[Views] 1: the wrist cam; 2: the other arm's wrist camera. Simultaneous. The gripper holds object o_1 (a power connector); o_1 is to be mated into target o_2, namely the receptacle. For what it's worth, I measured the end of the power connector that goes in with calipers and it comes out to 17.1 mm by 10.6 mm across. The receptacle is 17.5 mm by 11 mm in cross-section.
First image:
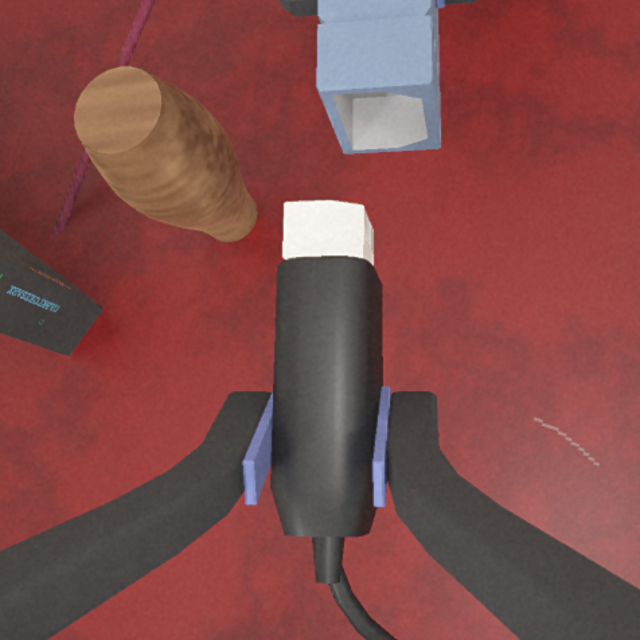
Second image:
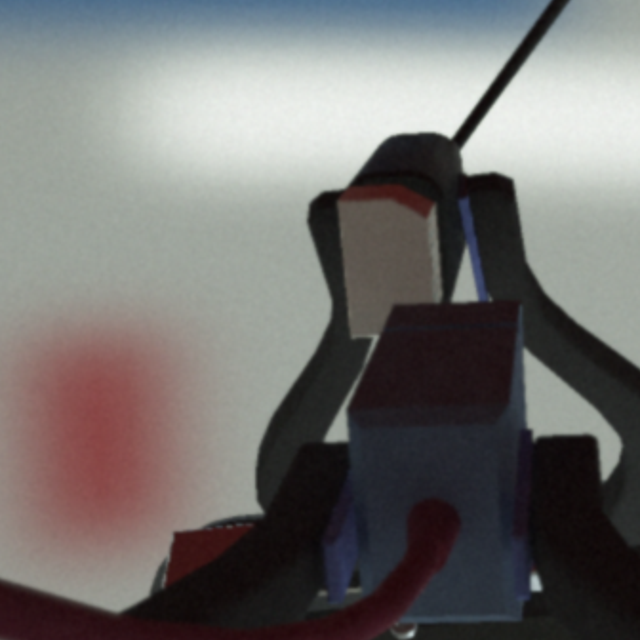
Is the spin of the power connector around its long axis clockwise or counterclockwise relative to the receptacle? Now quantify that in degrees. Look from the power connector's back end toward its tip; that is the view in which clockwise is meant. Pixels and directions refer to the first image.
0 deg
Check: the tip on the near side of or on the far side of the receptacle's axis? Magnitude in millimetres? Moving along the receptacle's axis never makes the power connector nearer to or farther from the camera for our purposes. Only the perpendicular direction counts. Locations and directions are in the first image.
13.2 mm to the far side
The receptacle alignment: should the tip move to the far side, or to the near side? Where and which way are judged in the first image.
near side
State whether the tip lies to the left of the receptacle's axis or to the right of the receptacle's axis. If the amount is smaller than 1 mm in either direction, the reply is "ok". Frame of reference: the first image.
left
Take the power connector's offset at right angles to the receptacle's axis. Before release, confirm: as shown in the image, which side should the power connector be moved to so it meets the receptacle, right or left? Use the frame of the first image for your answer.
Right
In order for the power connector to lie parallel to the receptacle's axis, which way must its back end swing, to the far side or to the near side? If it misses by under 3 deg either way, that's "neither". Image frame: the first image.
neither
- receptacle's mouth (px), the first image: (383, 122)
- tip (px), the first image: (332, 218)
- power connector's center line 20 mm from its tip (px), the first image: (330, 355)
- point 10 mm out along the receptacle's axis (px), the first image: (384, 192)
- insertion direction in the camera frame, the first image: [0.01, -0.96, 0.27]
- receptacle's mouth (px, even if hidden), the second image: (462, 388)
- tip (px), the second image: (388, 268)
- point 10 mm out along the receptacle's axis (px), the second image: (469, 359)
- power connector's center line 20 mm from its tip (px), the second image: (407, 228)
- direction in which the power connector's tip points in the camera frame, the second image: [-0.04, 0.26, -0.96]
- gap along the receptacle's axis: 9.1 mm
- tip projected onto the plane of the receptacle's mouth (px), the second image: (377, 289)
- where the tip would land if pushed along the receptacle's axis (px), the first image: (333, 160)
